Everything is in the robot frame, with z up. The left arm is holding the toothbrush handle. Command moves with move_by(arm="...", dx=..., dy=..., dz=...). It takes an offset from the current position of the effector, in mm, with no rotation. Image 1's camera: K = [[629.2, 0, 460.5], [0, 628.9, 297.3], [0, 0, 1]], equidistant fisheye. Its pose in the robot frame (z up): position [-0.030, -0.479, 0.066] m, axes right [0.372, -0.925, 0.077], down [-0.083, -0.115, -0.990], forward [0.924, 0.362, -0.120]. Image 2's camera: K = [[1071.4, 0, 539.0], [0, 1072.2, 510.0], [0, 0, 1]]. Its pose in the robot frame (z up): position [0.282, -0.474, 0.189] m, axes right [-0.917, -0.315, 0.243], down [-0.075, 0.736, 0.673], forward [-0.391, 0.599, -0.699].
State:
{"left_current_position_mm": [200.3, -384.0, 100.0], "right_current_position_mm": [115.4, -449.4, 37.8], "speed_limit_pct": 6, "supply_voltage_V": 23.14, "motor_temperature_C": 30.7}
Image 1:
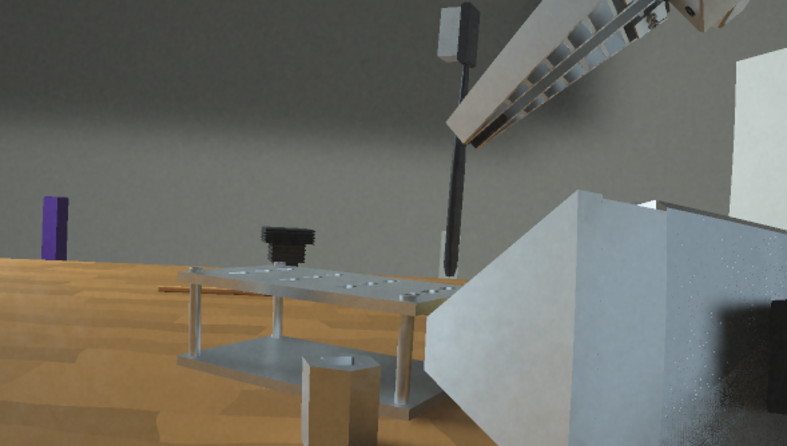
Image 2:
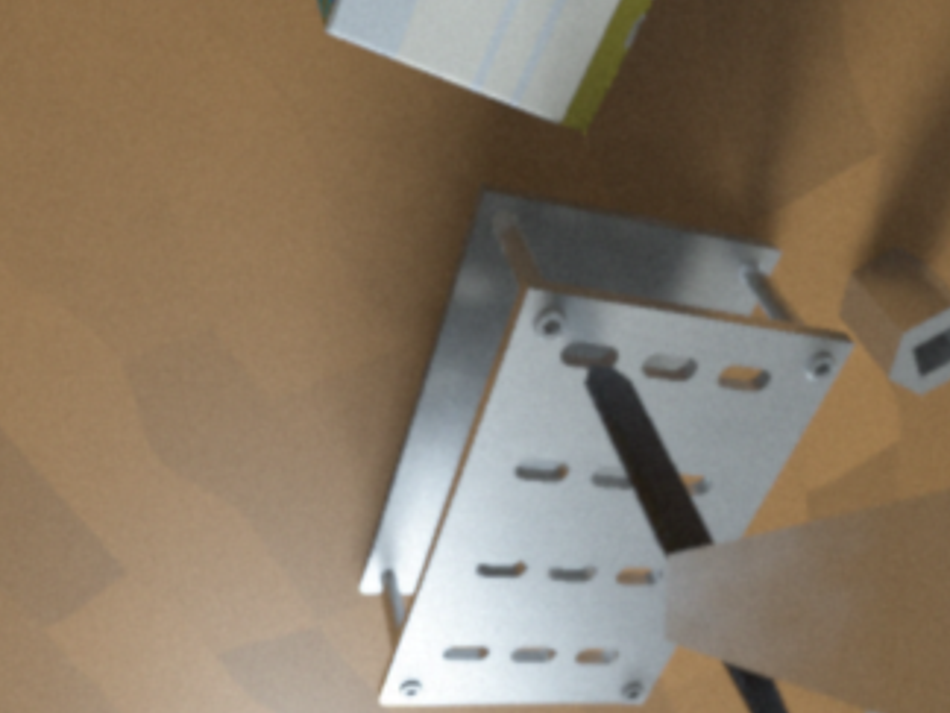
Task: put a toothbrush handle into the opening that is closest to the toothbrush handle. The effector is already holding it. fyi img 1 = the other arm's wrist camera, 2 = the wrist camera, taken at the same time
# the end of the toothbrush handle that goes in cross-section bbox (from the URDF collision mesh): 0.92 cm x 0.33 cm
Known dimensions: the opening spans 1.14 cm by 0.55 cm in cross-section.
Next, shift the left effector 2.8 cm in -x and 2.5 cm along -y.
move_by(arm="left", dx=-28.0, dy=-25.0, dz=0.0)
